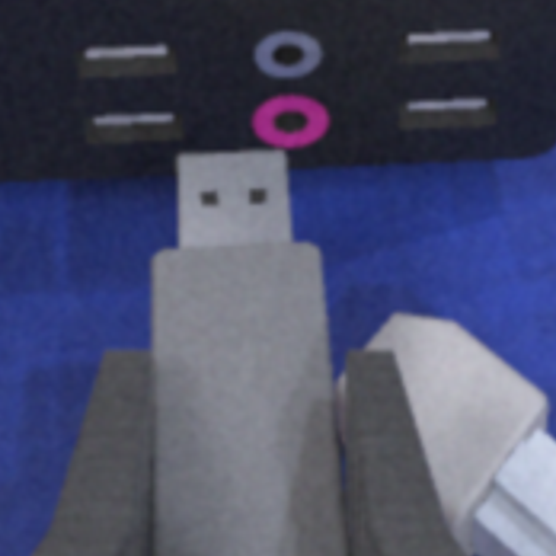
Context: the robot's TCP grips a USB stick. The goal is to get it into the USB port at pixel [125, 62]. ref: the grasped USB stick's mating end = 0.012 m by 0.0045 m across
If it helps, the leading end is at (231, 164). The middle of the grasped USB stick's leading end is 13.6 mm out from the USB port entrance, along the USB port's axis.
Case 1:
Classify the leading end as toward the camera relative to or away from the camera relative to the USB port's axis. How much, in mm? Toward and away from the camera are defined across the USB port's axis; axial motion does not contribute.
0 mm
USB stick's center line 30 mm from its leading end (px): (244, 445)
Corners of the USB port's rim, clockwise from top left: (73, 51), (175, 46), (177, 73), (77, 77)
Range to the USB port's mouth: 18.8 cm
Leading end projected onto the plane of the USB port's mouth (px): (230, 65)
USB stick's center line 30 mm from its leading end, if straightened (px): (235, 446)
